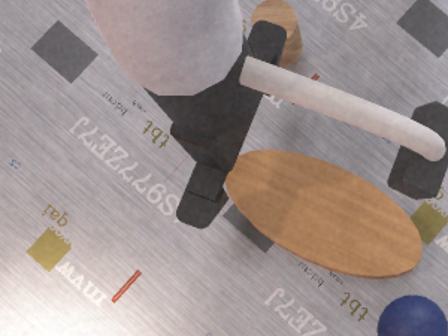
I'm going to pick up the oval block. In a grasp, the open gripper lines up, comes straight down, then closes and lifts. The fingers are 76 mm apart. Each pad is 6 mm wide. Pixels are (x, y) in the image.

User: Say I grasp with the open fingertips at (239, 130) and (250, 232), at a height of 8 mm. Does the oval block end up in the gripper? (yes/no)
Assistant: no
